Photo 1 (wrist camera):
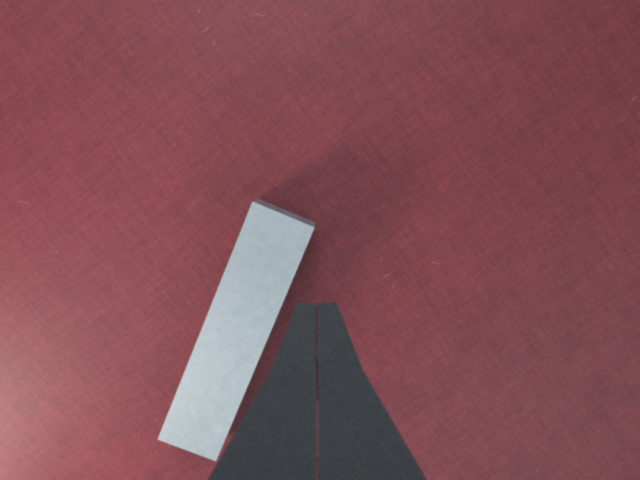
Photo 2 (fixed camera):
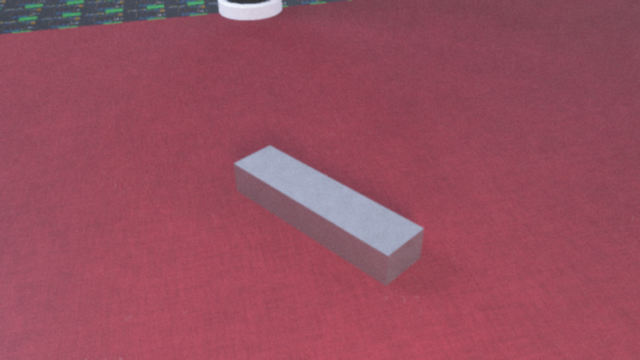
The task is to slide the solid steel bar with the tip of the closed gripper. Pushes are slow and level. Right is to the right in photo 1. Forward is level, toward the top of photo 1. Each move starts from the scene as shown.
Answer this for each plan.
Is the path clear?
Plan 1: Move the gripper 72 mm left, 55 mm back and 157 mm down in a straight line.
No.
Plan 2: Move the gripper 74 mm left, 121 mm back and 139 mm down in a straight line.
No.
